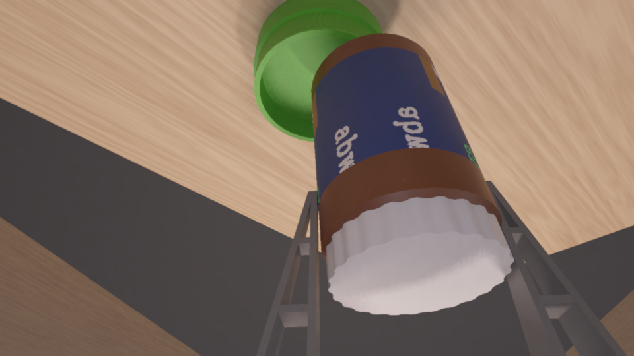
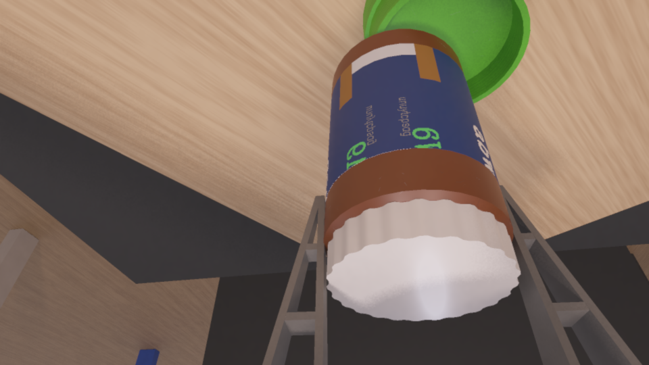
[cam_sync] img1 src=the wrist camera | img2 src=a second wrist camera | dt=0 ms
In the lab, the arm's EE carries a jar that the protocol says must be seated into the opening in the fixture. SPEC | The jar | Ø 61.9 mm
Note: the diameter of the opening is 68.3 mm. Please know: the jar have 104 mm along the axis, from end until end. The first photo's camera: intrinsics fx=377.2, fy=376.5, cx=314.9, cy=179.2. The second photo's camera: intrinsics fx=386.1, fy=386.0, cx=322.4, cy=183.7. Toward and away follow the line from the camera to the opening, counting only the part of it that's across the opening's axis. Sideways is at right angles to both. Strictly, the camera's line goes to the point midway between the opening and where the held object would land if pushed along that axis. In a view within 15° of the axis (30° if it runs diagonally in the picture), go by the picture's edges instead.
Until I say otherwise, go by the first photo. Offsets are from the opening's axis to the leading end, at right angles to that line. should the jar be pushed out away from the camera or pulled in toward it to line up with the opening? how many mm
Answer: pushed out away from the camera, 8 mm

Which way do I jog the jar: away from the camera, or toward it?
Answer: away

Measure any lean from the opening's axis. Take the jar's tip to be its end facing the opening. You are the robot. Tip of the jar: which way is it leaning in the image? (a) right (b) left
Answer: b

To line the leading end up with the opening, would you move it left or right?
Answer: left

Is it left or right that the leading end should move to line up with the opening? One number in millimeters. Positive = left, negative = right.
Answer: 26
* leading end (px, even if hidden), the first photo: (372, 88)
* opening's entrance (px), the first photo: (322, 93)
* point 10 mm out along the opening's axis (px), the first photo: (322, 105)
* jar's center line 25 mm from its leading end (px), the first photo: (379, 121)
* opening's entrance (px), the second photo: (447, 53)
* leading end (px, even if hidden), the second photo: (395, 86)
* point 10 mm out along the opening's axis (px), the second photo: (451, 64)
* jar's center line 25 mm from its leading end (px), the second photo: (399, 120)
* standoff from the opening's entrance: 12 mm
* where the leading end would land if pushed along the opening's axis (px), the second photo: (393, 73)
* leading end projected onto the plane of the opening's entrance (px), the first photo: (369, 75)
